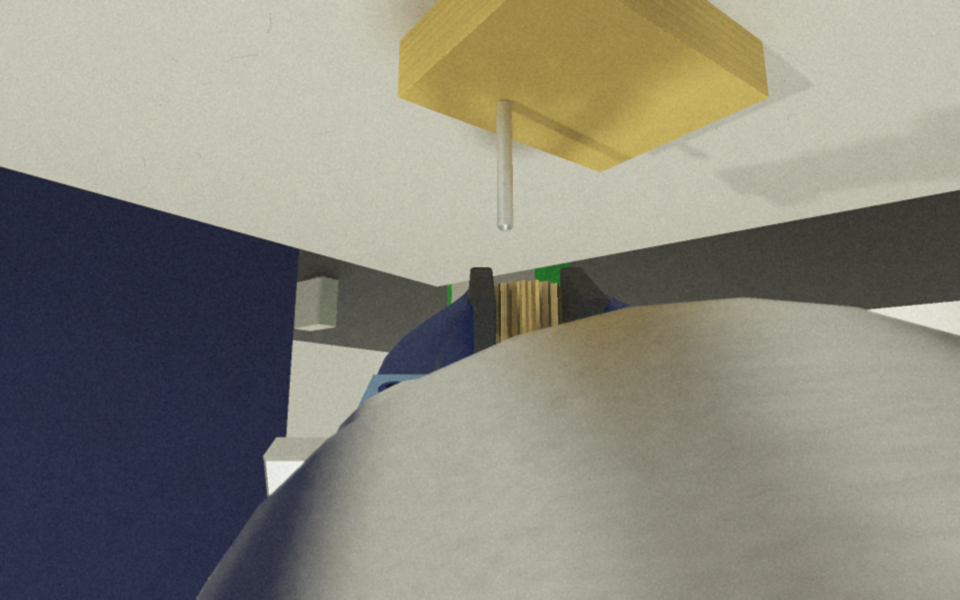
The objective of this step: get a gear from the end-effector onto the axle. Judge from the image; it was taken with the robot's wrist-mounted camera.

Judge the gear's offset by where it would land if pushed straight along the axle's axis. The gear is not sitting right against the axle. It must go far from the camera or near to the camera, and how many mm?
Far from the camera, by 3 mm.
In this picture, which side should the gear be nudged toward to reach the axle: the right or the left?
It should be nudged toward the left.
